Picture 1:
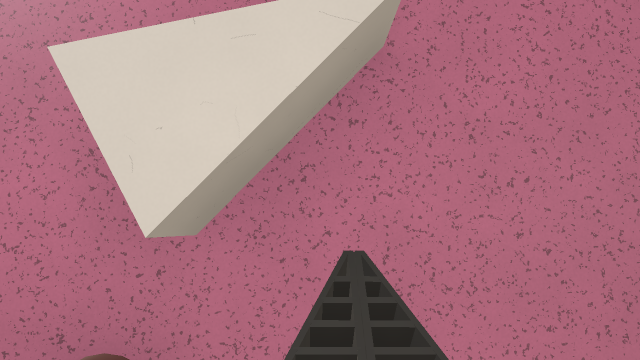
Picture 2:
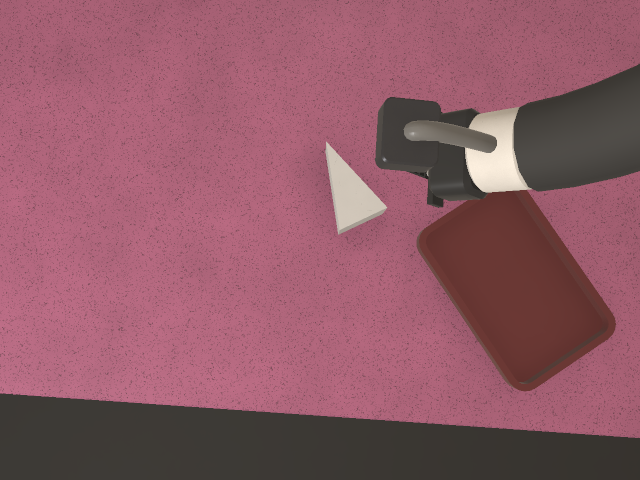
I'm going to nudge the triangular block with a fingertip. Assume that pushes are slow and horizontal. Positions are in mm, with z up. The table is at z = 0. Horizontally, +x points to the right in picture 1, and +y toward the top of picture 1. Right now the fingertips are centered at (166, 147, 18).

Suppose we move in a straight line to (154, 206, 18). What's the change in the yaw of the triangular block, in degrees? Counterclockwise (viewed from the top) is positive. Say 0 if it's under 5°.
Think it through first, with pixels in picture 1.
The push goes from (352, 261) to (308, 43).
In picture 1, it goes mostly up.
The center of mass is at (222, 107).
The push's line passes right of the center of mass.
Pushing up, right of the center of mass, turns it counterclockwise.
Answer: 19

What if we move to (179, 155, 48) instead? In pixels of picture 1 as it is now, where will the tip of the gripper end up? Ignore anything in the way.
(435, 229)

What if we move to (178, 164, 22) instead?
(403, 194)

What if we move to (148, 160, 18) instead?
(285, 211)

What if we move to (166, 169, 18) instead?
(352, 176)
